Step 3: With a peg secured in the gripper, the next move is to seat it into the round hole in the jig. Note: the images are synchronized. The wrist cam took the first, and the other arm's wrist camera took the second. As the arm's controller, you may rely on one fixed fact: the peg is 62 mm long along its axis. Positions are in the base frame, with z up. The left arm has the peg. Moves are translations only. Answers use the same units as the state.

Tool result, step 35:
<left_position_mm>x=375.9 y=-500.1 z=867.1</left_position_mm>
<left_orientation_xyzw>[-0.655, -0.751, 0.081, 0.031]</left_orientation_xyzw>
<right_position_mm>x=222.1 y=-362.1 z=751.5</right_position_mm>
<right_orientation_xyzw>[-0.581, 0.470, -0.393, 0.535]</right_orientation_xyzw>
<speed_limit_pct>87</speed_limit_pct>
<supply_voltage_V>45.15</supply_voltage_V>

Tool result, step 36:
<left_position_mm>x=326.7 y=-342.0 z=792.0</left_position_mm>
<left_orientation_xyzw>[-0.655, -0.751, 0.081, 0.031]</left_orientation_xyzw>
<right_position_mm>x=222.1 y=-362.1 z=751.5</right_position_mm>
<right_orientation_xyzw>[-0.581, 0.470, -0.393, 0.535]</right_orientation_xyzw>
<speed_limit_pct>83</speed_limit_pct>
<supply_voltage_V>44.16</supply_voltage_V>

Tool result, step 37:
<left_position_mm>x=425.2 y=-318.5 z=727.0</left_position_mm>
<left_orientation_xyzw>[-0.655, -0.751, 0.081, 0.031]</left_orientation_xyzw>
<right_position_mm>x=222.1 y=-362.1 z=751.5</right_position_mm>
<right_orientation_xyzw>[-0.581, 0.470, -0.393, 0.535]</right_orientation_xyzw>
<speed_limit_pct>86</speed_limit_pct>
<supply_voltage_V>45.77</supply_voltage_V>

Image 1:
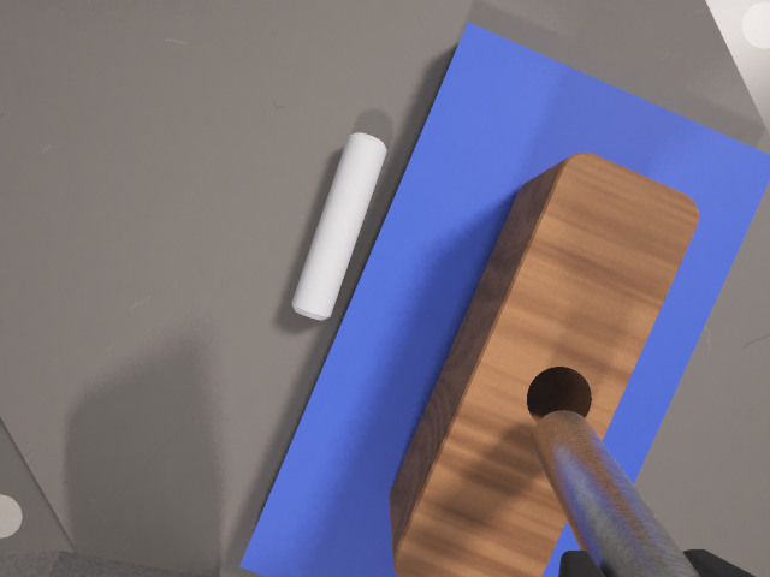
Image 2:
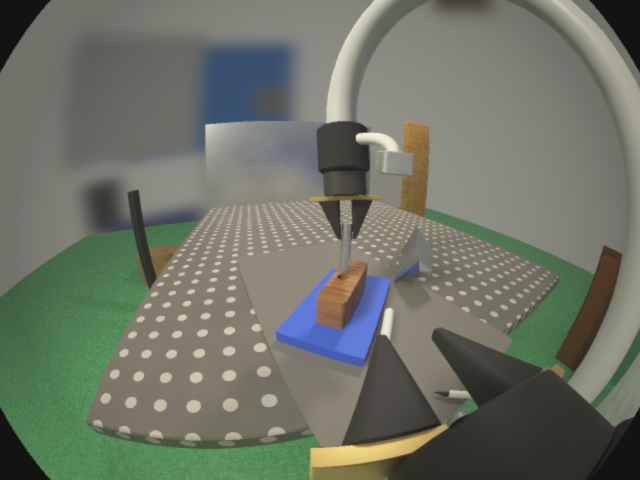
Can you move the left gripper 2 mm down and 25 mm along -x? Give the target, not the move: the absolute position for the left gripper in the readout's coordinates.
x=400.2 y=-318.5 z=725.0

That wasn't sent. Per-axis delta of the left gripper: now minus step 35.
x=49.3 y=181.6 z=-140.1
